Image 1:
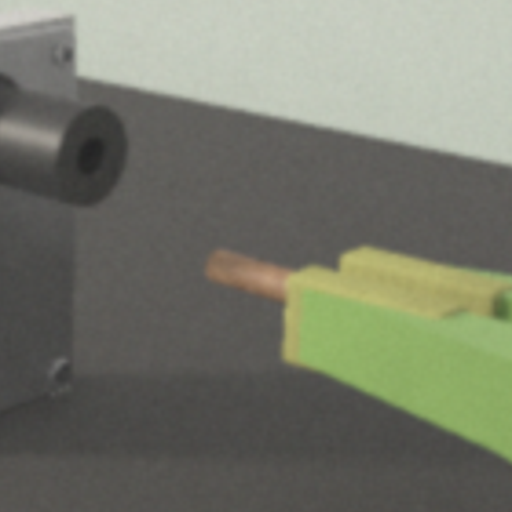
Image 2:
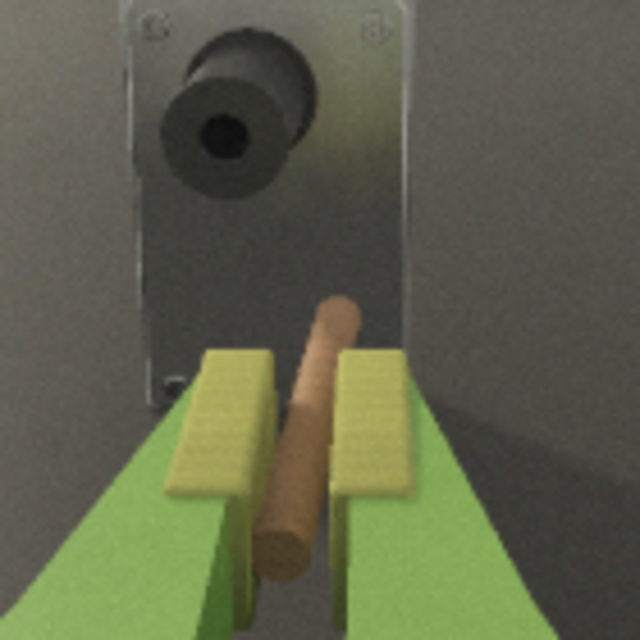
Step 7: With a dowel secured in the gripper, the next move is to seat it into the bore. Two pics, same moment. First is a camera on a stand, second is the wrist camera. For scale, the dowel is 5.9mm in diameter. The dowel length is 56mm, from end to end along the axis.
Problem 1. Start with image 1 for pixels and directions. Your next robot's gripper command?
Swing the dowel's back end 2° away from the camera, pivoting on its tip. Move the dowel 13 mm up in the image and 24 mm towards the camera. Then guide it straight in.

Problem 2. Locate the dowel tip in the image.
[217, 265]

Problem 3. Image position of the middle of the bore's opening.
[92, 156]

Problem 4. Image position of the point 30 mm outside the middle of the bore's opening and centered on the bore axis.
[219, 188]

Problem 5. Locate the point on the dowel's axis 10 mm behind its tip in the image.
[257, 278]

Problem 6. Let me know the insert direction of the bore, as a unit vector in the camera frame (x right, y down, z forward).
[-0.68, -0.28, 0.68]

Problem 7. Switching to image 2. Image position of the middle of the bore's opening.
[224, 139]

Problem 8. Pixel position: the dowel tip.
[338, 316]

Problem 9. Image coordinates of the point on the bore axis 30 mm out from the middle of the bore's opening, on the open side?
[187, 203]

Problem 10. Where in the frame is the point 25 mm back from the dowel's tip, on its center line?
[317, 400]

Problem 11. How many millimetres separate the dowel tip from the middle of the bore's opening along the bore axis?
16 mm

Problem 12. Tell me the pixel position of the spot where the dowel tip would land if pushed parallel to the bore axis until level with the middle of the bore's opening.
[344, 274]

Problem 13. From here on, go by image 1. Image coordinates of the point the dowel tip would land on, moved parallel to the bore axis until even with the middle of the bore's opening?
[153, 247]
